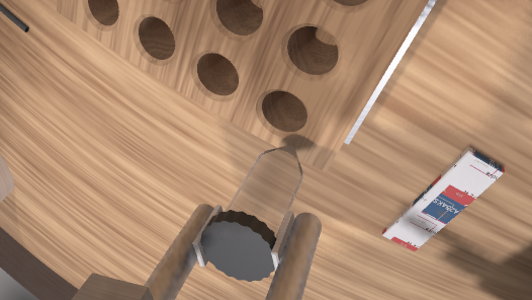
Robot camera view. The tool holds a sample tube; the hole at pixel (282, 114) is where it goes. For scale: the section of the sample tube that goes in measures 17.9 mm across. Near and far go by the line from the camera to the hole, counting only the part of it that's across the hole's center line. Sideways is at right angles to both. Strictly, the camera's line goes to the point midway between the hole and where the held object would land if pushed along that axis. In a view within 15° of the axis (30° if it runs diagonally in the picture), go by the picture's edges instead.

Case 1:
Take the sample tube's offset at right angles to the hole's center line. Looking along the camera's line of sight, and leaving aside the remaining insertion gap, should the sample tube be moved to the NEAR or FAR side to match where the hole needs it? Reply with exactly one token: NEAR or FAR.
NEAR
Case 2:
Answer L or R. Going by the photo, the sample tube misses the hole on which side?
R
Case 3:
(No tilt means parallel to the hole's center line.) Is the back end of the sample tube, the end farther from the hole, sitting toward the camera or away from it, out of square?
Toward the camera
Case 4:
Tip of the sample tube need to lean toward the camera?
Yes
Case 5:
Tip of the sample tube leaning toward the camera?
No
